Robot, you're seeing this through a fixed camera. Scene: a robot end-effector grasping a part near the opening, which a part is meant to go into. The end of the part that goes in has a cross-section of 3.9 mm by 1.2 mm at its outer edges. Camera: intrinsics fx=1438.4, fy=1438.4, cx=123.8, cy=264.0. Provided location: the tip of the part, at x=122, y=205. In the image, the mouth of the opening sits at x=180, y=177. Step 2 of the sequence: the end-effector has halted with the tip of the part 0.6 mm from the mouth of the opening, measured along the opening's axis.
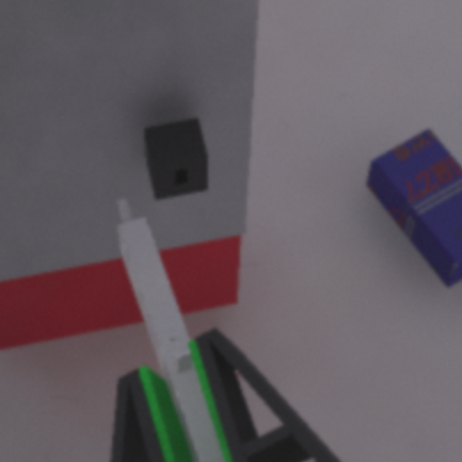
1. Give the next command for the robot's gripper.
Tilt the part's tail end 6° to the left, pivoting on its tip. Shift the part 9.6 mm to the right and 3.1 mm toward the viewer. Then slide it straight in.
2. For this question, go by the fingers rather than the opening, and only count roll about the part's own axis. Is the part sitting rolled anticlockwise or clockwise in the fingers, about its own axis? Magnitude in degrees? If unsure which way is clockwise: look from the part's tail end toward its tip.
Can't tell exactly from this view: somewhere between 56° clockwise and 14° clockwise. I'd look again from closer, or from another side.
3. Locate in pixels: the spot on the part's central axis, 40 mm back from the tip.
x=205, y=439
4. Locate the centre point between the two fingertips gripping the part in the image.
x=177, y=362
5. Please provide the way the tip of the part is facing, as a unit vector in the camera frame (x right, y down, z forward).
[-0.29, -0.84, 0.46]
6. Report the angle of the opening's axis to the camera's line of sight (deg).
61°
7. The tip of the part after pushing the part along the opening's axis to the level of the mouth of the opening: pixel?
x=121, y=201
